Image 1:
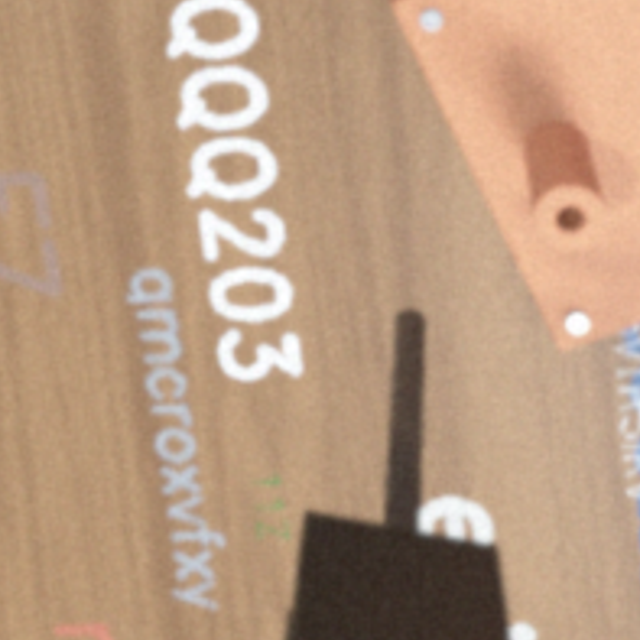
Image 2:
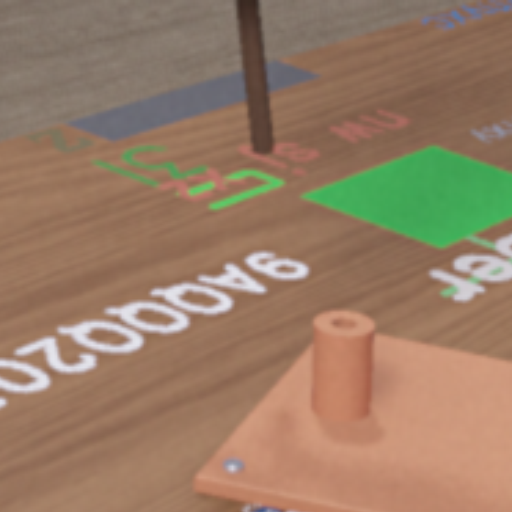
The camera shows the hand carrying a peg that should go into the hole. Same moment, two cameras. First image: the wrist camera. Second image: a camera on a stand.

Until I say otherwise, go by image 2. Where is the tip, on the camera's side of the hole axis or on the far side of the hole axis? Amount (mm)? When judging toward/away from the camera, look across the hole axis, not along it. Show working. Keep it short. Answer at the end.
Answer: Image 2: tip at (263, 150), hole at (344, 323)
Image 1: tip at (410, 321), hole at (570, 219)
Let g be the gap along the axis, d the offset away from image 2's camera, and s the offset to the right in image 2
s ≈ -16.4 mm
In image 2 it looks 32.7 mm out along the axis: 0.91 g + 0.42 d + 0.01 s = 32.7
In image 1 it looks 9.3 mm out along the axis: 0.59 g - 0.69 d - 0.43 s = 9.3
Solving: g = 27.0 mm, d = 19.8 mm
Answer: Far side, 19.8 mm

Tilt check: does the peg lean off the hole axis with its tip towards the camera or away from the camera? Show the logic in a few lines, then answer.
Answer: If it were straight, the peg would be seen about 69° from end-on
It's seen about 66° from end-on
Its rear end leans 69 - 66 = 3° towards the camera, so its tip points away from the camera
Answer: Away

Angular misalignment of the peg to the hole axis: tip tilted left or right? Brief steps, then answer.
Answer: Tip at (263, 150)
20 mm back along its center line: (252, 53)
If it were straight, that would be at (264, 50)
The difference has a component of 11.7 px left
At about 5.41 px/mm, that's 11.7 / 5.41 = 2.2 mm
Its rear end leans asin(2.2 / 20) = 6° that way, so its tip points right
Answer: Right
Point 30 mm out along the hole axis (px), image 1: (600, 364)
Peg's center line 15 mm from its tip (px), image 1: (406, 422)
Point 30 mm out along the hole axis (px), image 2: (349, 180)
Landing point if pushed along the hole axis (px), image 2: (261, 277)
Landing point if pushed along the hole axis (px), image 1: (412, 197)

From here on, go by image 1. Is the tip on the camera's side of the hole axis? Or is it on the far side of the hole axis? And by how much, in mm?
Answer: Camera's side, 5.6 mm

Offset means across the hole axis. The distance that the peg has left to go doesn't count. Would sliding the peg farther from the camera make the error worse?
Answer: No
